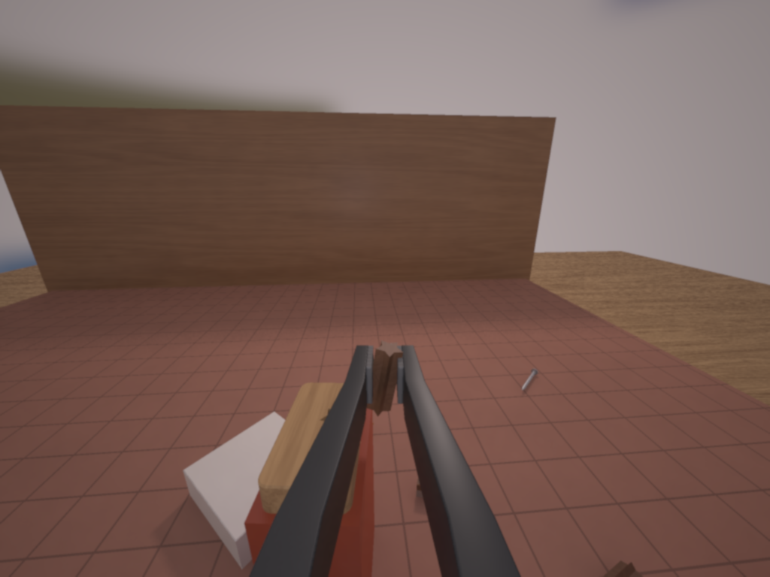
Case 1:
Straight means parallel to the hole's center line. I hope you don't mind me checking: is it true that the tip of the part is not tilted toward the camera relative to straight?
Yes

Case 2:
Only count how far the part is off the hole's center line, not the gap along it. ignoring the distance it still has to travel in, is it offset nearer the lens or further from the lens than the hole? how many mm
further from the lens, 1.7 mm

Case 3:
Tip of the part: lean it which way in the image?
Right

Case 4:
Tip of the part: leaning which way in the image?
Left

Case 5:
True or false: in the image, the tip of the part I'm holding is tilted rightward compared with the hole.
False

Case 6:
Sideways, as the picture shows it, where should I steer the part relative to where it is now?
Further left

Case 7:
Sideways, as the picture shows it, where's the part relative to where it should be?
Too far right
